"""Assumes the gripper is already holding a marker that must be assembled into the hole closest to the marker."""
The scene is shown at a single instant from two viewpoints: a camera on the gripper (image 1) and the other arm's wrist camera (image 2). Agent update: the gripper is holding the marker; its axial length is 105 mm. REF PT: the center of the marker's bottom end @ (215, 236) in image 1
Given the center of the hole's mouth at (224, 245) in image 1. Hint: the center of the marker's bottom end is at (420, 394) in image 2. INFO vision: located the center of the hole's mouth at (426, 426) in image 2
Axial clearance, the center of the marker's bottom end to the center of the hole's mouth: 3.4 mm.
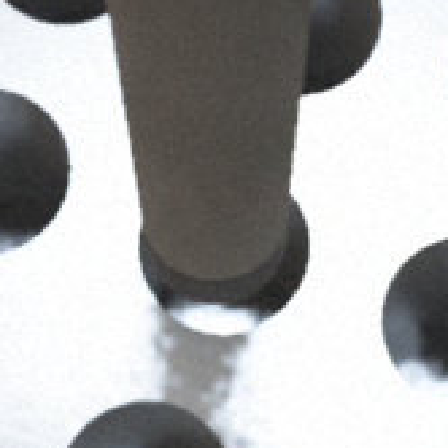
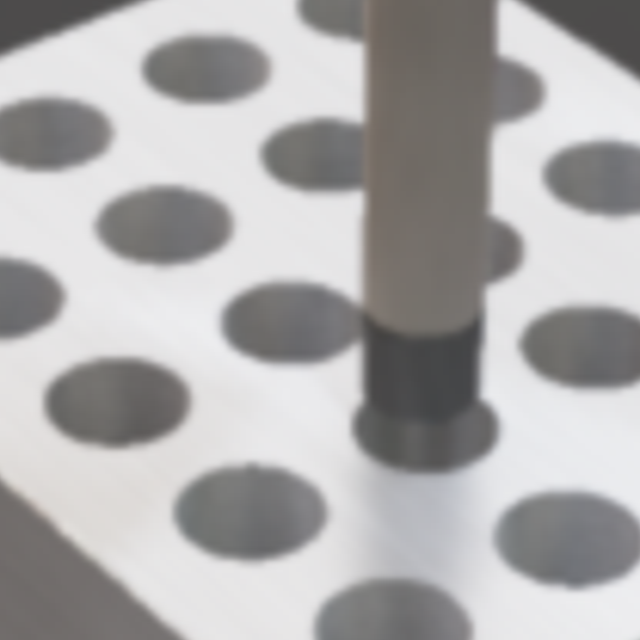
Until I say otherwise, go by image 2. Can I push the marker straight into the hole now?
Yes. It's lined up and straight, so guide it straight in.
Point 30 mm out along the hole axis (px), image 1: (223, 152)
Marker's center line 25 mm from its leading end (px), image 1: (213, 158)
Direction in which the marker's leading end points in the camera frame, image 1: [0.01, 0.33, 0.95]
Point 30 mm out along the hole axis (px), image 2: (435, 145)
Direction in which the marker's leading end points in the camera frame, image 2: [-0.03, 0.72, 0.70]
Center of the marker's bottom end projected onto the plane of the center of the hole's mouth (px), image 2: (419, 424)
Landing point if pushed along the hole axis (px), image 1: (215, 245)
